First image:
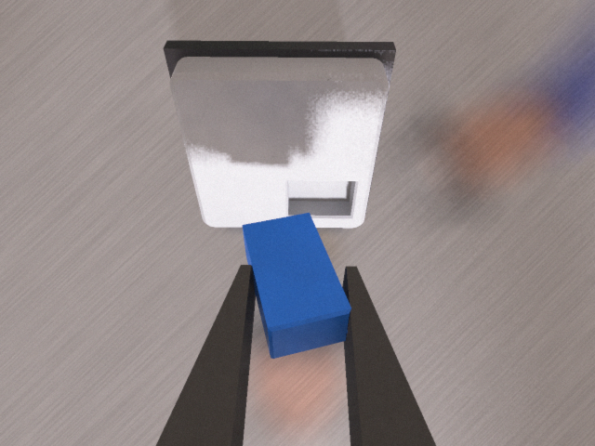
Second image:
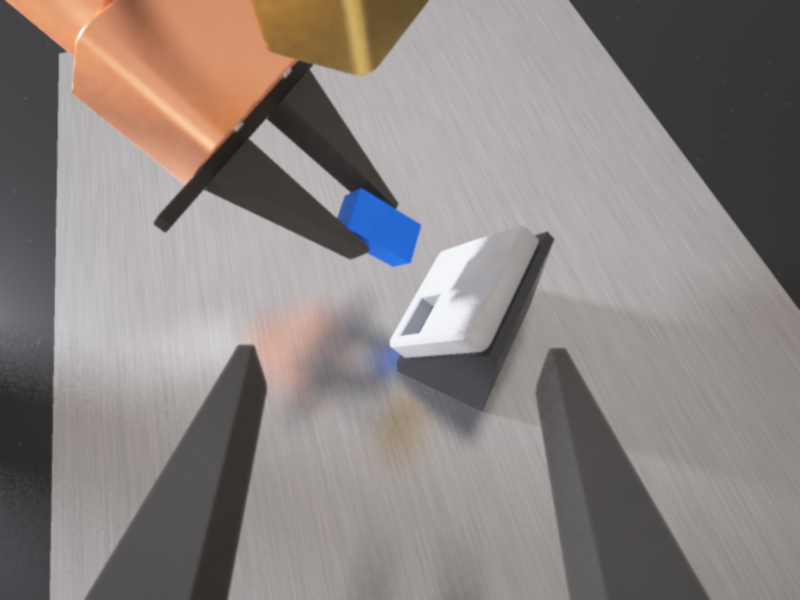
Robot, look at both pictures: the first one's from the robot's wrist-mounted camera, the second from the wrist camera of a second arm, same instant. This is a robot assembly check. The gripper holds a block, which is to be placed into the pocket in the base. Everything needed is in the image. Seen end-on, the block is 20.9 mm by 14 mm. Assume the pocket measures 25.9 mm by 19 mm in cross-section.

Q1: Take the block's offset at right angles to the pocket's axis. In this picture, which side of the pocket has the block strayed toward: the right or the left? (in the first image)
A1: It has strayed toward the left.
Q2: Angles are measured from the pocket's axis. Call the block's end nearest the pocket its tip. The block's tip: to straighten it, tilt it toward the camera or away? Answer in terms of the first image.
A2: Toward, by 5°.
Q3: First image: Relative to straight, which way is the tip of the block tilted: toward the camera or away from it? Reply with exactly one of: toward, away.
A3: away
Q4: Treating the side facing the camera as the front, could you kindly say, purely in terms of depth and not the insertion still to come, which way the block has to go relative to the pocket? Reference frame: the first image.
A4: Toward the back
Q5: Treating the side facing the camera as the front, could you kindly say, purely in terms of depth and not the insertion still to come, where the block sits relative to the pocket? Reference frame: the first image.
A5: In front of it
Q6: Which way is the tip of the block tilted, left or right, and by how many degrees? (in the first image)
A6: Left, 15 degrees
